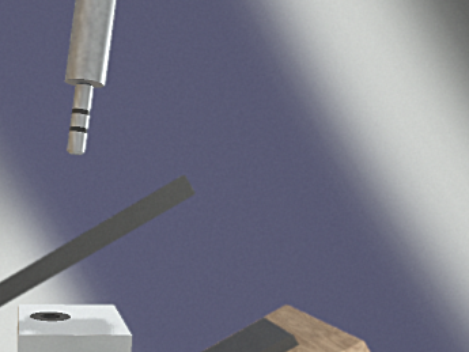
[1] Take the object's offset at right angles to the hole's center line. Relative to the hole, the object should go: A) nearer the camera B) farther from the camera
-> A
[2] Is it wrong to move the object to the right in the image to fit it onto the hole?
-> Yes
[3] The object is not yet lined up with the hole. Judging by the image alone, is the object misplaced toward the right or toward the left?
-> Toward the right
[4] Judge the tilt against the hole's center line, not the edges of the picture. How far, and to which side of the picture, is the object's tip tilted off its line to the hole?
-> 6° to the left
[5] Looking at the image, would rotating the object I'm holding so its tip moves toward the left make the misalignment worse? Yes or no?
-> Yes
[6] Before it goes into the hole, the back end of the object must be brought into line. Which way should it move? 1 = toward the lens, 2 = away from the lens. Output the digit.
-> 1
